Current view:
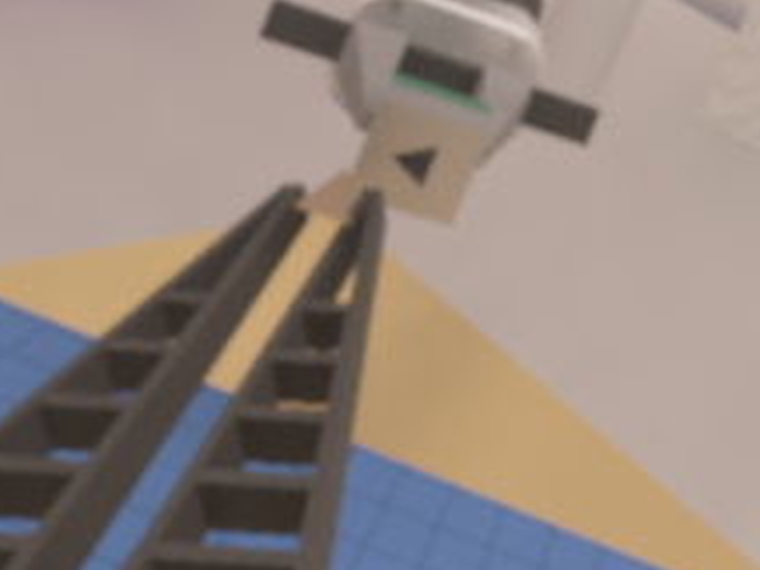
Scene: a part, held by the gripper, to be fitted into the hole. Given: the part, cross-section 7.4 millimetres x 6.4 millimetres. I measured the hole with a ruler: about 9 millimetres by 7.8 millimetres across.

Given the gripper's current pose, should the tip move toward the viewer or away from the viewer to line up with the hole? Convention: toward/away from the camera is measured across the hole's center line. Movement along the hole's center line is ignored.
Toward
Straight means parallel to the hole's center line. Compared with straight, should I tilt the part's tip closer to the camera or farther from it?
Closer to the camera.
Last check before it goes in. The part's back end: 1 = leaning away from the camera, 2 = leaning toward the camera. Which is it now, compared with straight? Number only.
2
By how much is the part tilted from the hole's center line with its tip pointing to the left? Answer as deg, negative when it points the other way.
1
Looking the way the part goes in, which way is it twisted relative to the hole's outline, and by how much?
Counterclockwise, 27°
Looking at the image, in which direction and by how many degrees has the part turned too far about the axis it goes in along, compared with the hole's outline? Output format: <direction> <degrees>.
counterclockwise 27
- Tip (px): (339, 193)
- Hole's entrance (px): (417, 163)
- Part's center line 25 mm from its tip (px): (335, 195)
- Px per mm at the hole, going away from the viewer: 5.1
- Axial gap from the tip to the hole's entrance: 6.9 mm
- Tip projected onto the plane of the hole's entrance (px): (344, 181)
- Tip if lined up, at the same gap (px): (414, 174)
